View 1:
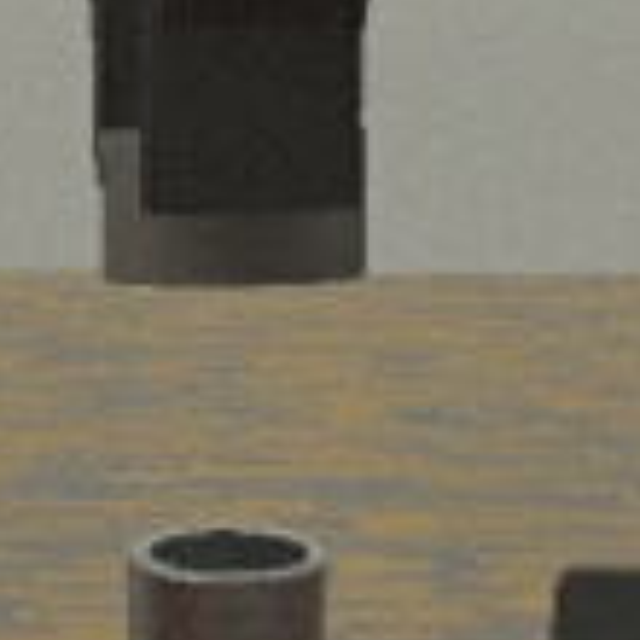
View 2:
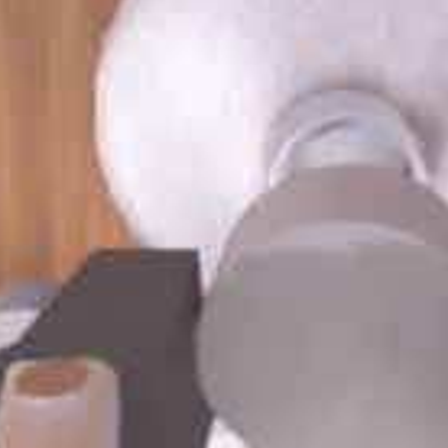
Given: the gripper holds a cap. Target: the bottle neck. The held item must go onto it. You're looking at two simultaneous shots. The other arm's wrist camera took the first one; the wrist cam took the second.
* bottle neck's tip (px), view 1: (228, 551)
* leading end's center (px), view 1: (233, 278)
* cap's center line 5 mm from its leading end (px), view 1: (233, 225)
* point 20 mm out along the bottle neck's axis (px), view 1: (232, 351)
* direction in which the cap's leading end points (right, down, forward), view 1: [0.02, 0.97, 0.23]
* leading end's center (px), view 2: (350, 287)
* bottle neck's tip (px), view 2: (350, 193)
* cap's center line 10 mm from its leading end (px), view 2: (347, 337)
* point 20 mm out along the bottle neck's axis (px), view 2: (368, 261)
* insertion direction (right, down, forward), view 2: [-0.07, -0.46, 0.88]
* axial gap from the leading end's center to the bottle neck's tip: 26.6 mm
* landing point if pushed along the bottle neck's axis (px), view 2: (329, 191)
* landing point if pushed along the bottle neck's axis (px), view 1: (227, 544)
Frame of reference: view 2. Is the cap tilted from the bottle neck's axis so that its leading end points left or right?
right
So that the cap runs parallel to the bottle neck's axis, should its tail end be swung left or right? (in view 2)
right
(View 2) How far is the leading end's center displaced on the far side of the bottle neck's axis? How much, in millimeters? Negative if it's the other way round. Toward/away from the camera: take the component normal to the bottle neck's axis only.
-0.9
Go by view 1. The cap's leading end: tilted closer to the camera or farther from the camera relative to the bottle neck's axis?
closer
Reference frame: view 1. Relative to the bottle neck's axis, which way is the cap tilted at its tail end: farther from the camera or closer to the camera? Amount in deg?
farther, 7 degrees
